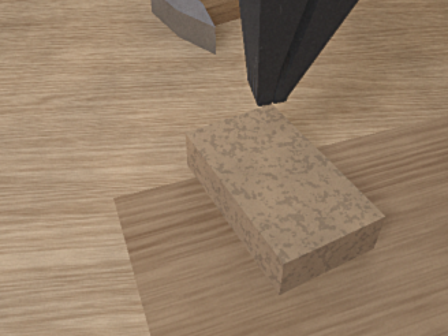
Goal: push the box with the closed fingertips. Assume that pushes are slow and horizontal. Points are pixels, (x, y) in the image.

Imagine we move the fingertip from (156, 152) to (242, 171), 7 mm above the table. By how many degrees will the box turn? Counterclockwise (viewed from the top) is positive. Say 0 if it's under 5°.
-19
